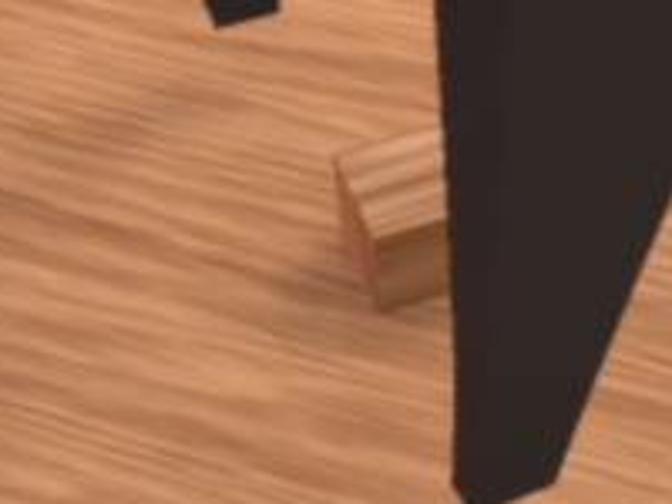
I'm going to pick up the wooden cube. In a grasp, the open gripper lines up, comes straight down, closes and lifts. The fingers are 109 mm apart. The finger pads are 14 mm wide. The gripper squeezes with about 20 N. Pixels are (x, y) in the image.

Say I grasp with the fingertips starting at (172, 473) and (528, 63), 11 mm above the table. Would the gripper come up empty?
No
